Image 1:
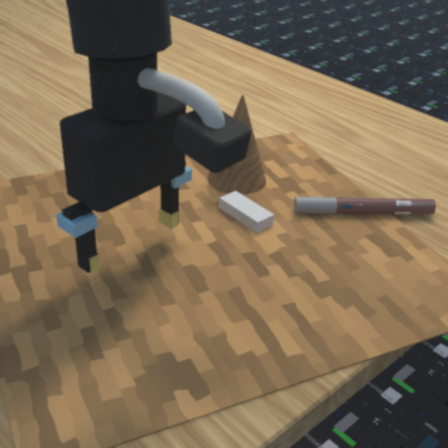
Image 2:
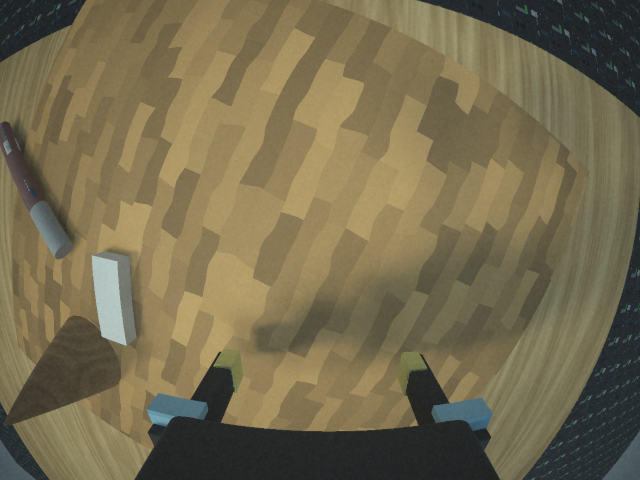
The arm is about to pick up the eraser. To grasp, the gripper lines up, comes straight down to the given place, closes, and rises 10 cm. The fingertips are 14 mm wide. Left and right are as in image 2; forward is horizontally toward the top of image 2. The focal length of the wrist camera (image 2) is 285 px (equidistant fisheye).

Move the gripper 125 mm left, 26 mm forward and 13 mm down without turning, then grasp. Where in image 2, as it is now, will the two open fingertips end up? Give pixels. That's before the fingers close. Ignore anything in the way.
(75, 290) and (165, 303)

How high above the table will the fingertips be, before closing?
6 mm

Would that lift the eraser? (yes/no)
yes

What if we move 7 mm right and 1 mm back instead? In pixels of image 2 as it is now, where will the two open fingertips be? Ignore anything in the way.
(254, 367) and (411, 367)

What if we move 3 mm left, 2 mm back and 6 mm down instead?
(239, 360) and (389, 363)

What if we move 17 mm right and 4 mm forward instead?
(274, 359) and (431, 356)
